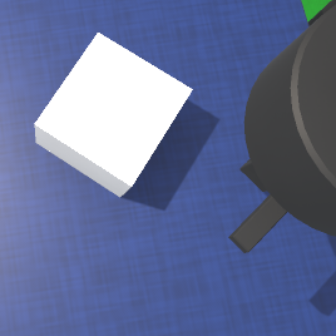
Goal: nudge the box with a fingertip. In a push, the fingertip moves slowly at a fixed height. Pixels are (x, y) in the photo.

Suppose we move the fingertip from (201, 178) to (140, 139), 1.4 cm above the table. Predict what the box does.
It slides along with almost no turn.
